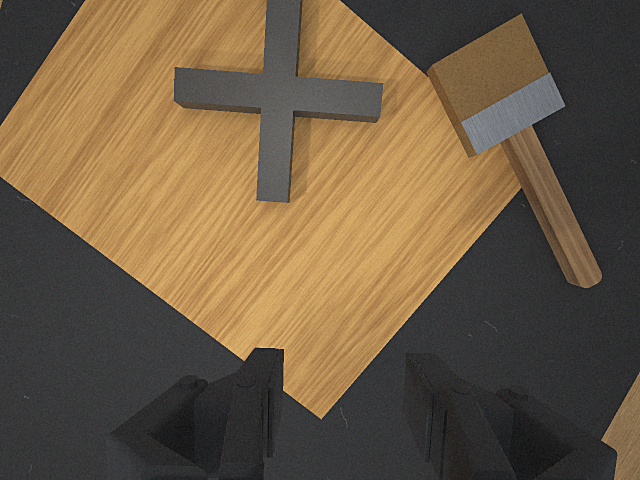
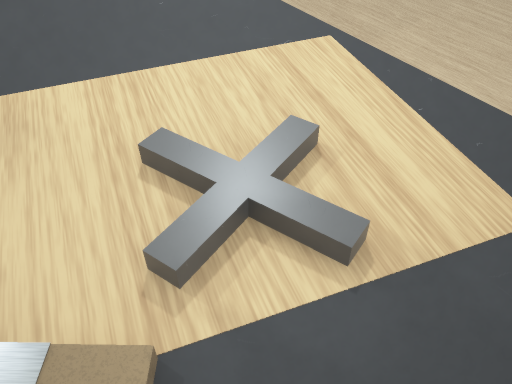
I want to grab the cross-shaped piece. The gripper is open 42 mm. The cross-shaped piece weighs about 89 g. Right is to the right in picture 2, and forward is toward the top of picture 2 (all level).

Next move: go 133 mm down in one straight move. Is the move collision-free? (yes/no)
yes
